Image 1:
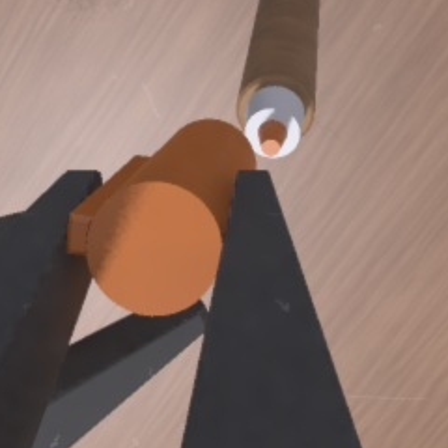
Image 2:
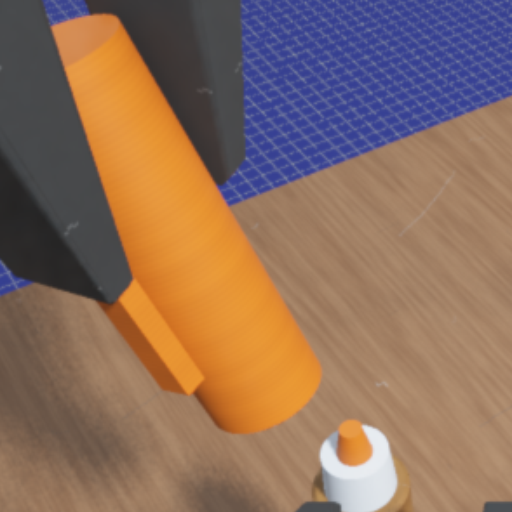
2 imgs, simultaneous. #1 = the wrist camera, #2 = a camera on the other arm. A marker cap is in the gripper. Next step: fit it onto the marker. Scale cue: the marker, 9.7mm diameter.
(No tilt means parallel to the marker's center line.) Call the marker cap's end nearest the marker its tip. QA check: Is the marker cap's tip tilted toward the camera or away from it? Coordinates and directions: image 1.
The tip is tilted 18° away from the camera.

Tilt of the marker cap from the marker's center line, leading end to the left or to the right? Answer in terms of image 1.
Right

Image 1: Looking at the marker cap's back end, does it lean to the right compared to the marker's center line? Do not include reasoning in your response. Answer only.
No

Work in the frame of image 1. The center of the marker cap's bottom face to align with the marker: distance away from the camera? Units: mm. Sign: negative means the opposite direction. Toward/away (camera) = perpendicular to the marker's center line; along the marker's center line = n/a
3.2

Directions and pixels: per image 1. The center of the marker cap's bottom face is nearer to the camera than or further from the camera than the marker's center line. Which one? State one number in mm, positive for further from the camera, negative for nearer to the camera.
-3.2
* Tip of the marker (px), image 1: [270, 148]
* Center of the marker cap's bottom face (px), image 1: [209, 165]
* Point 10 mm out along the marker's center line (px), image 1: [266, 181]
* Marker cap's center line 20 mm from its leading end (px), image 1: [188, 197]
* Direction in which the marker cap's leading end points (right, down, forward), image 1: [0.00, -0.04, 1.00]
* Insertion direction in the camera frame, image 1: [0.00, -0.36, 0.93]
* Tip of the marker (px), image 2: [350, 428]
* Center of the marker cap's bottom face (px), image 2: [267, 392]
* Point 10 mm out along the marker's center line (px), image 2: [341, 377]
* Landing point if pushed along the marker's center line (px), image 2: [287, 463]
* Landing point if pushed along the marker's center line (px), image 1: [220, 120]

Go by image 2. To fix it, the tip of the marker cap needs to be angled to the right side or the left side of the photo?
It needs to be angled to the left side.

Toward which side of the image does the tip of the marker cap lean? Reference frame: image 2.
Right
